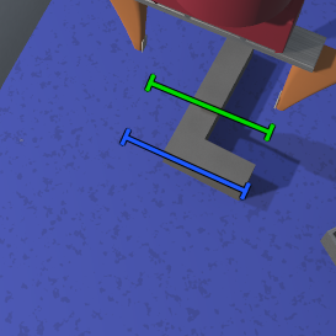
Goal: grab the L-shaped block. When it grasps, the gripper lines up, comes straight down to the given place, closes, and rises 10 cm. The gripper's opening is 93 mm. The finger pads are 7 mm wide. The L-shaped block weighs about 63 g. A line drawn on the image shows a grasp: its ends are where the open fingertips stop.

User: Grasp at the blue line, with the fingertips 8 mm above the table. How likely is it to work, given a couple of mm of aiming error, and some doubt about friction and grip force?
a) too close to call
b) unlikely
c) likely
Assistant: b
